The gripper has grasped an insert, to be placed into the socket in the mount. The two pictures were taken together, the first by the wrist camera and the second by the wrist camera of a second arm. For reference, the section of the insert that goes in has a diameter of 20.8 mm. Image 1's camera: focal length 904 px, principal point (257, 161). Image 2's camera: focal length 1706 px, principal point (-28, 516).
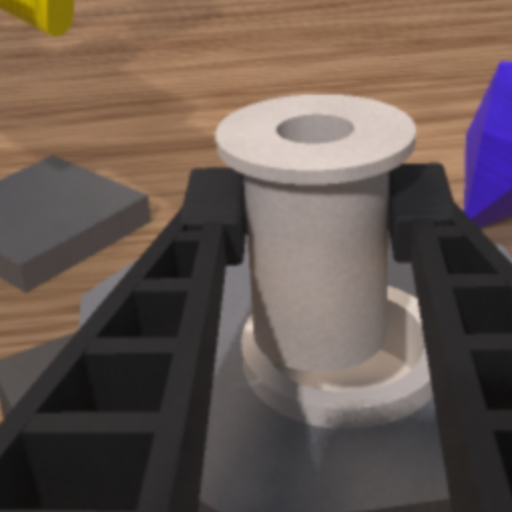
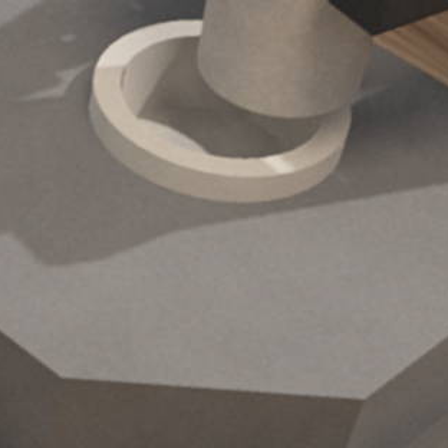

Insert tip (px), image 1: (319, 330)
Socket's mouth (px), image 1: (342, 337)
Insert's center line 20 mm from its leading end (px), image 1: (317, 215)
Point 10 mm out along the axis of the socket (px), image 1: (342, 286)
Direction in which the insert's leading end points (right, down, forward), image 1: [0.05, 0.91, 0.41]
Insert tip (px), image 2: (279, 65)
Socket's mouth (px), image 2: (222, 94)
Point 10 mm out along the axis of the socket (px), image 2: (238, 26)
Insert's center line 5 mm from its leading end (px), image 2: (286, 31)
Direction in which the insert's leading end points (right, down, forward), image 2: [-0.04, 0.63, 0.78]
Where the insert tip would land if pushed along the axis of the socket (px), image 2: (270, 100)
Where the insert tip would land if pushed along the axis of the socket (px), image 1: (320, 356)
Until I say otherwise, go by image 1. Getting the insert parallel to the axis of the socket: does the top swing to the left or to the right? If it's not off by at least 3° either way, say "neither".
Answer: neither
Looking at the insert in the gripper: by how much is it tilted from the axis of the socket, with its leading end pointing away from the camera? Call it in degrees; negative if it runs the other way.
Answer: -3
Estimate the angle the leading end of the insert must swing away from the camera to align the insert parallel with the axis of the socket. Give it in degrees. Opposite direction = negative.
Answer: +3
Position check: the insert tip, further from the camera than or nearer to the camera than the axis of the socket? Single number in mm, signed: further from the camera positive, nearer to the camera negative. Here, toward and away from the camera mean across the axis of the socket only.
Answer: -5
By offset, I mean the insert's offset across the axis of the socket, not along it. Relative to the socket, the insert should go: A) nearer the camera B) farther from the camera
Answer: B
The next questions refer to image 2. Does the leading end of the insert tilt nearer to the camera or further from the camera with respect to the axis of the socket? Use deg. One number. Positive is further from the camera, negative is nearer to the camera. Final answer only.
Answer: +2
